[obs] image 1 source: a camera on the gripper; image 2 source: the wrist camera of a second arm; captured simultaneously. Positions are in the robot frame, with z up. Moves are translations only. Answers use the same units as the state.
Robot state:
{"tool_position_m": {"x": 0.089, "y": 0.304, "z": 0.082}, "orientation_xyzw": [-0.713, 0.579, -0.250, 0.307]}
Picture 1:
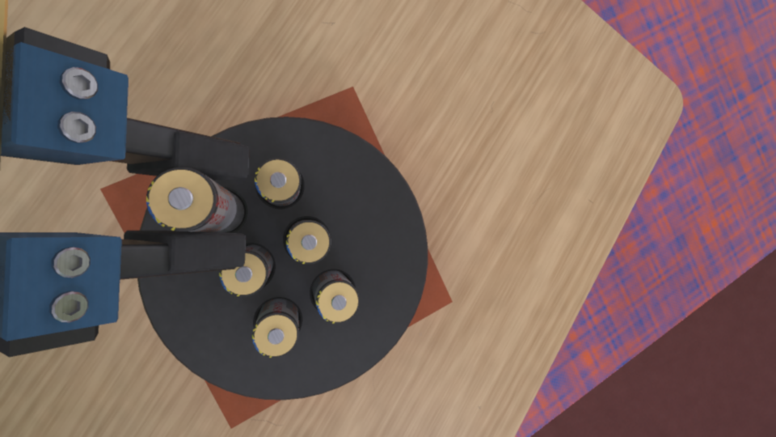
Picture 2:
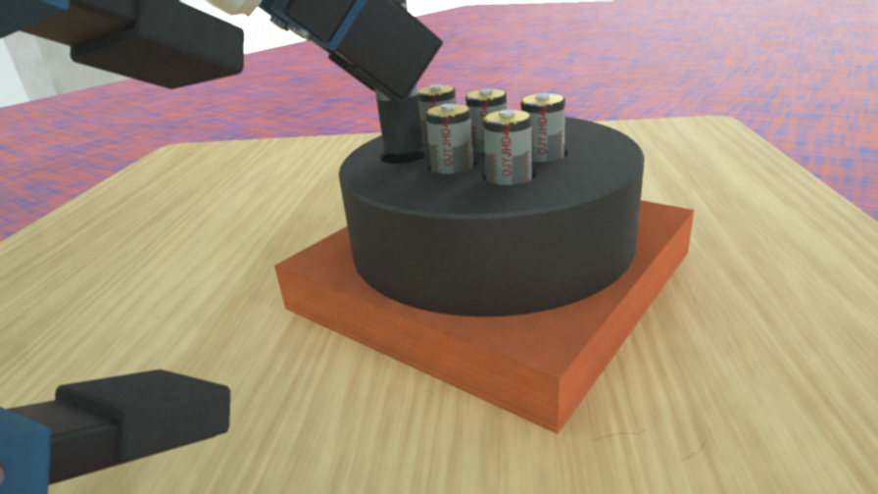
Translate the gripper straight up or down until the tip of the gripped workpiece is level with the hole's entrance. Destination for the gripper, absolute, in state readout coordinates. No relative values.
{"x": 0.089, "y": 0.304, "z": 0.080}

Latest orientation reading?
[-0.713, 0.579, -0.250, 0.307]

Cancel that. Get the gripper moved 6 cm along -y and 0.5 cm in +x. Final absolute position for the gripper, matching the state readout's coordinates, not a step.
{"x": 0.094, "y": 0.244, "z": 0.082}
